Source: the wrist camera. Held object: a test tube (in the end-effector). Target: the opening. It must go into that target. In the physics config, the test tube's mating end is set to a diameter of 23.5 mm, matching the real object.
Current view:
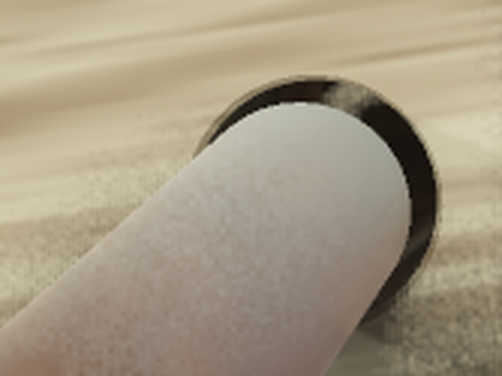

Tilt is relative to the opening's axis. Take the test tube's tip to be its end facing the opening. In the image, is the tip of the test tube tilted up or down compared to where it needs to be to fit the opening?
up
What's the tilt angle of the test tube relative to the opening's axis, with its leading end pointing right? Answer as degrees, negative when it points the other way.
0
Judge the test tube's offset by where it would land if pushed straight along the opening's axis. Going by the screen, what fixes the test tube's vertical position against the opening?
Bring it lower
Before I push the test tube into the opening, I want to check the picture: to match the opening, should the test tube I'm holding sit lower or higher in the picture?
lower
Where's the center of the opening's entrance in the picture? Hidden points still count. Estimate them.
(313, 204)
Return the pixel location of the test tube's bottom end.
(304, 207)
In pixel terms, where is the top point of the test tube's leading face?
(302, 110)
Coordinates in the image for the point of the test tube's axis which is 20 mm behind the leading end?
(230, 291)
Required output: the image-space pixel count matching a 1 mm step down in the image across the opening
9.1
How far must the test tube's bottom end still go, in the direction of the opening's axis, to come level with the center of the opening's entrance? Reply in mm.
4 mm
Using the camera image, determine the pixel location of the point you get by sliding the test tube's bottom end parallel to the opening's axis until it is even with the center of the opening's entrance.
(315, 195)
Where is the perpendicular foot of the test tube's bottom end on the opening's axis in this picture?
(301, 216)
